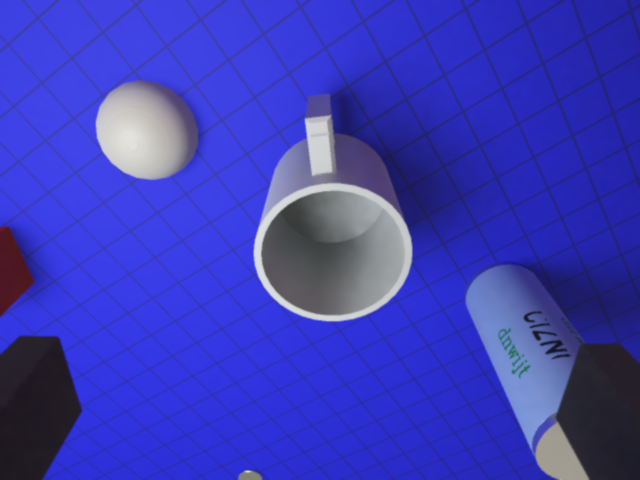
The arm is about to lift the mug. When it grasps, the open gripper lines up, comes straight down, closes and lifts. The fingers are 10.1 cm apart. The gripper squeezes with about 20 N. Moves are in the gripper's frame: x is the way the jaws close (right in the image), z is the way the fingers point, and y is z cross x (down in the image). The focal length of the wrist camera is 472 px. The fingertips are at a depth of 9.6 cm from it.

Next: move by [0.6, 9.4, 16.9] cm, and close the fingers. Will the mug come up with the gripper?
No.

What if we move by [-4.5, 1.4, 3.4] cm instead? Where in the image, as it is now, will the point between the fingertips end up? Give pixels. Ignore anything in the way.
[162, 326]

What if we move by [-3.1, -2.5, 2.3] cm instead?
[180, 217]

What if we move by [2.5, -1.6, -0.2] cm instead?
[453, 322]

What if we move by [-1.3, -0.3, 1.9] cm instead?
[264, 312]
